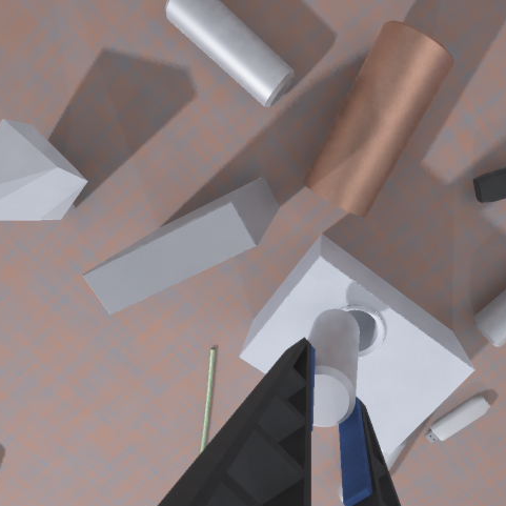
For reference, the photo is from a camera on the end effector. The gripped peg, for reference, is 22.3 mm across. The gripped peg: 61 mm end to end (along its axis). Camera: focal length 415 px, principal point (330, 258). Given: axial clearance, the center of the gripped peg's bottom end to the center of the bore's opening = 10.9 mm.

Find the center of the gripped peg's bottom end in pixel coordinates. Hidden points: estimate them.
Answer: (335, 330)
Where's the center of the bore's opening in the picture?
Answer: (355, 333)
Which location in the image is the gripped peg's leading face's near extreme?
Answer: (334, 311)
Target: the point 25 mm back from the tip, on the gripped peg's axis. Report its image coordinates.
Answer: (331, 352)
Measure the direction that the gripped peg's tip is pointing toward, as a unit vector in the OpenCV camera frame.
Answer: [0.09, -0.20, 0.97]
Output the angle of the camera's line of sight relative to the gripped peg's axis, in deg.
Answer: 22
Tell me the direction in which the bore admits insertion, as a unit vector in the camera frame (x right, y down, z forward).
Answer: [0.00, -0.31, 0.95]
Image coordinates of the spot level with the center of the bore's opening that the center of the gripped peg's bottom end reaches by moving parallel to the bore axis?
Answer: (335, 319)
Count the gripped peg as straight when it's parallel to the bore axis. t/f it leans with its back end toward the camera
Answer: true
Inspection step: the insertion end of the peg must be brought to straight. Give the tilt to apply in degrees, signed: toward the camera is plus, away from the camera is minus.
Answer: 6°
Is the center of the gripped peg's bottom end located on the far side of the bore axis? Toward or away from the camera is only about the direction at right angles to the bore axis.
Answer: no
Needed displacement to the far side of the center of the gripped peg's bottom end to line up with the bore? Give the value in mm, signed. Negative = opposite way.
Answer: 8.3
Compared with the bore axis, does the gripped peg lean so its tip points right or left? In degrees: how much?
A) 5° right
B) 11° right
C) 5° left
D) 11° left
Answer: A
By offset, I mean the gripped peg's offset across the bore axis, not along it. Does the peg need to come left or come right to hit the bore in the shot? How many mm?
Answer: Right, 9.2 mm
